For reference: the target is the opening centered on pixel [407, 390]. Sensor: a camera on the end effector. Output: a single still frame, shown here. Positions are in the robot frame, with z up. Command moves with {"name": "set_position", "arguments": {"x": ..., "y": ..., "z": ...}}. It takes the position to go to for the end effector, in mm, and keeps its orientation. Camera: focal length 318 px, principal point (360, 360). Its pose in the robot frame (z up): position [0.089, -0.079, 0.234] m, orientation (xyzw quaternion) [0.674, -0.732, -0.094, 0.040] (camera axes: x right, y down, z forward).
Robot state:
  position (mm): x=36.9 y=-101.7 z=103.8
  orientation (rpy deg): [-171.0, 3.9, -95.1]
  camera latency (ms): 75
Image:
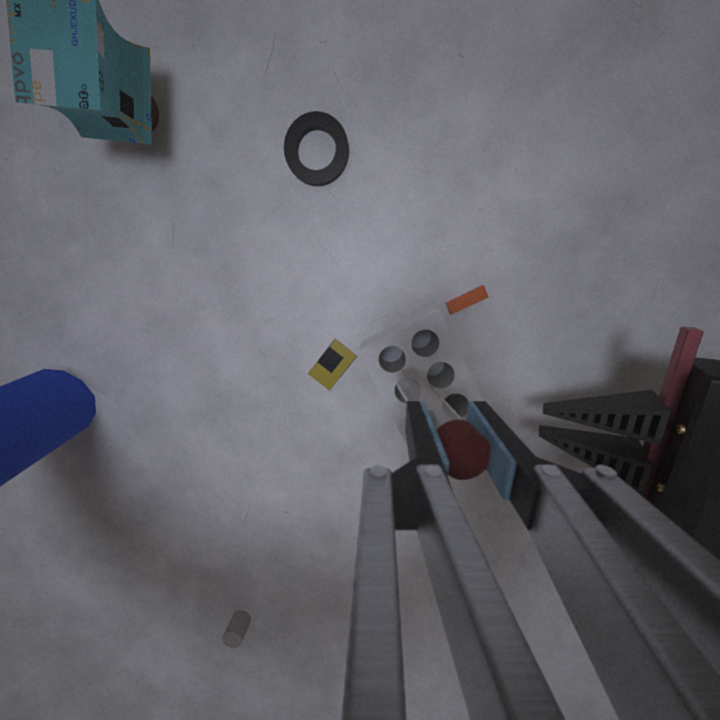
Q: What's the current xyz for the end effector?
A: x=36.9 y=-101.7 z=103.8

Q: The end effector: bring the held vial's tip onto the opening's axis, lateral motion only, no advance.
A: {"name": "set_position", "arguments": {"x": 27.5, "y": -101.5, "z": 103.8}}
